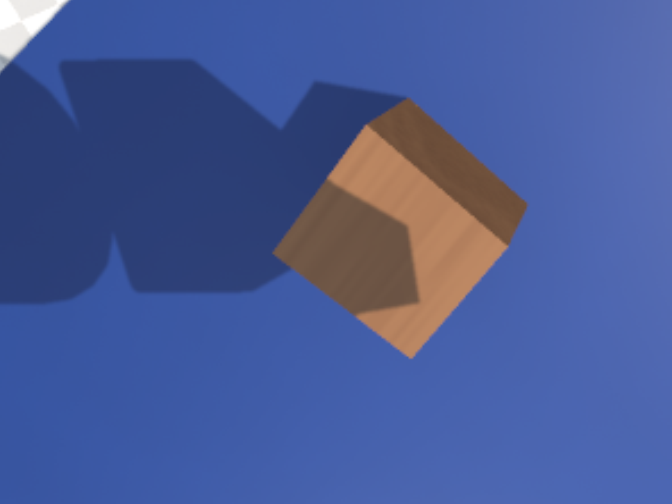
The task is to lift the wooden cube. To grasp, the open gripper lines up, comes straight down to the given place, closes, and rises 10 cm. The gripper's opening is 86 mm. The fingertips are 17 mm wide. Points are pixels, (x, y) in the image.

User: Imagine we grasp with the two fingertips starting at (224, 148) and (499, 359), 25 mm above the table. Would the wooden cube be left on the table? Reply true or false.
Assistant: false
